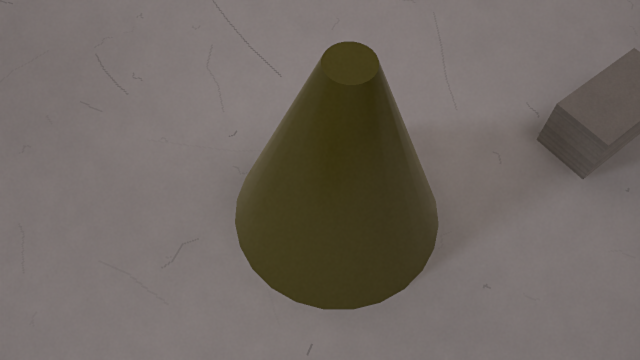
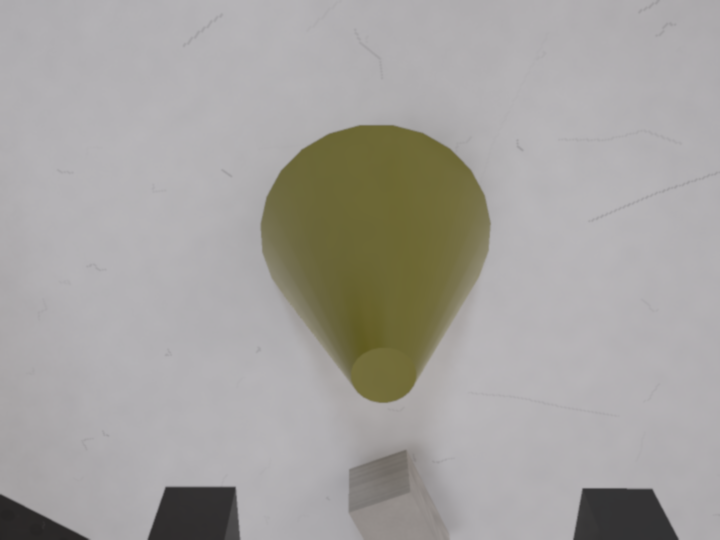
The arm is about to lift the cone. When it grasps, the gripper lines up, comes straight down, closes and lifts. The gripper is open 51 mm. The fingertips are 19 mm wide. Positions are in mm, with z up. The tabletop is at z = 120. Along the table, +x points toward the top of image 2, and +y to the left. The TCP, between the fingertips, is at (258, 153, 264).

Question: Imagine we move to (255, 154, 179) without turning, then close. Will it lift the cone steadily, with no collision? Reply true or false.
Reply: true

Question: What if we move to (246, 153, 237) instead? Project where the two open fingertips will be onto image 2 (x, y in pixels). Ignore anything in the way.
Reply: (265, 473) and (527, 474)
